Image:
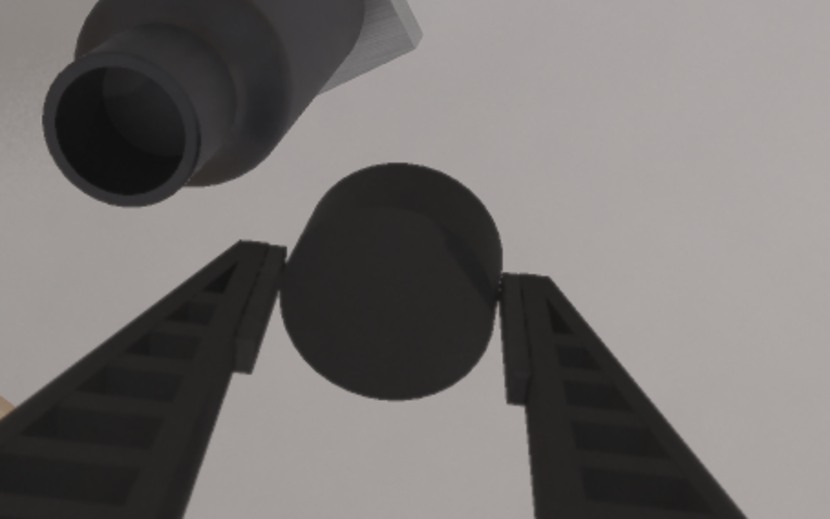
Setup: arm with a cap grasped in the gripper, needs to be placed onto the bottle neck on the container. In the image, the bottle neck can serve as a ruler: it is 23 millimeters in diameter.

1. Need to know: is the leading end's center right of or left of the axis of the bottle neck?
right

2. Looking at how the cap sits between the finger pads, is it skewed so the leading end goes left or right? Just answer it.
right

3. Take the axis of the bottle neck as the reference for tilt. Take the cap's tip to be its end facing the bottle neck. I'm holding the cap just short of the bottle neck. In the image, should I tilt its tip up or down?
Down

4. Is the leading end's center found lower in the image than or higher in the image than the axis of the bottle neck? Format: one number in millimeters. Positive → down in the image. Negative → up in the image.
+16.2

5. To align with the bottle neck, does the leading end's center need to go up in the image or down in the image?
up

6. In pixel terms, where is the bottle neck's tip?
[120, 132]

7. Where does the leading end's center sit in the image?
[403, 254]

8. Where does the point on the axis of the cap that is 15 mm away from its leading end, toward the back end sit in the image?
[386, 305]

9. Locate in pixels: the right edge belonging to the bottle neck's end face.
[196, 134]

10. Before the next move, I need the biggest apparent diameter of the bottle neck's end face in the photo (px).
161 px

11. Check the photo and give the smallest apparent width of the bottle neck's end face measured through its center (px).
141 px

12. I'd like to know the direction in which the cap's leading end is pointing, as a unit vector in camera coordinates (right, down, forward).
[0.12, -0.37, 0.92]

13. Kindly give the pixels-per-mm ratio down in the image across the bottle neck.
6.9

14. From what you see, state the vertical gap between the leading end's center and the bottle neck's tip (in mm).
0.7 mm

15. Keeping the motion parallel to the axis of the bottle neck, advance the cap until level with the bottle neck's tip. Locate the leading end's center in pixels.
[404, 252]
